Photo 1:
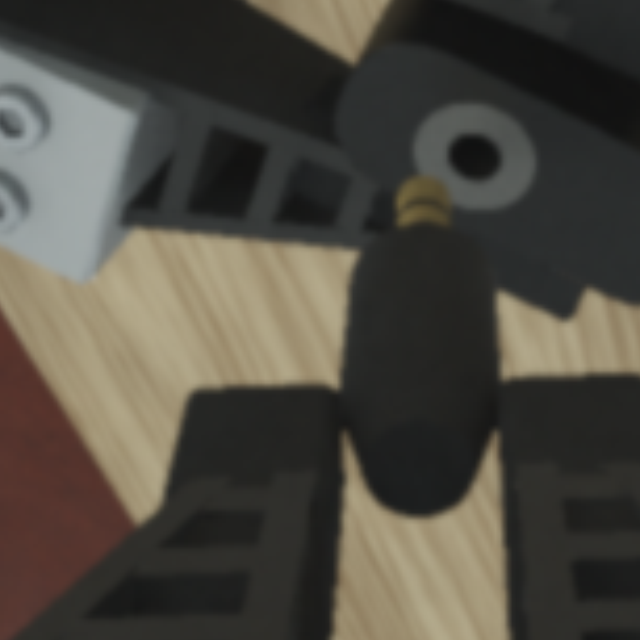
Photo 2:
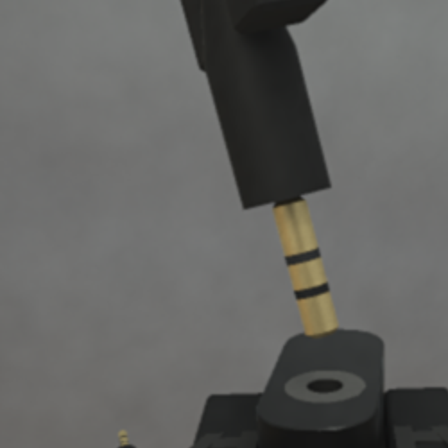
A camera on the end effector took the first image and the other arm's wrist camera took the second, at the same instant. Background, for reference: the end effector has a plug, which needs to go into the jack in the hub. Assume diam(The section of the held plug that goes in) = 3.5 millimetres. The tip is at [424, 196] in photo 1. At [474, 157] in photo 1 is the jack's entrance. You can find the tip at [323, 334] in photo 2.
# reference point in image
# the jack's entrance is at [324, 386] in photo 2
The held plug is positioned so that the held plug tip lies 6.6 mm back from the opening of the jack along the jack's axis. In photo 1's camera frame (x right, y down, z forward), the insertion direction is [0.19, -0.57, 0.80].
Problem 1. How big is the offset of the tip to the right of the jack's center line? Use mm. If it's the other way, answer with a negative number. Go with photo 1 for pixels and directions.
-2.2

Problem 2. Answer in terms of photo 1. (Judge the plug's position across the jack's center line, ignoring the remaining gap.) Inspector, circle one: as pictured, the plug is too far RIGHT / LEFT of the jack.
Left

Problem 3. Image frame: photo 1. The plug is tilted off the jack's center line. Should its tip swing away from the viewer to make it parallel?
No

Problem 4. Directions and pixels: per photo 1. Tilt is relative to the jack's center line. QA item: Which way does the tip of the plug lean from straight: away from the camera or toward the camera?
The tip leans 13° away from the camera.
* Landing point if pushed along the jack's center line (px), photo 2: [325, 394]
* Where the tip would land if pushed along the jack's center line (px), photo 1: [445, 146]
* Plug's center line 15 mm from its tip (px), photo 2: [285, 188]
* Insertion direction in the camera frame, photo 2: [0.02, 0.94, 0.34]
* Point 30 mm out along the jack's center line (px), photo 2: [314, 92]

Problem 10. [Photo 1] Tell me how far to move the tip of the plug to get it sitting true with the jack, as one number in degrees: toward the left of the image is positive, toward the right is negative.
-8°
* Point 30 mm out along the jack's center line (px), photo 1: [371, 428]
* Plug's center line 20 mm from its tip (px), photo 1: [421, 336]
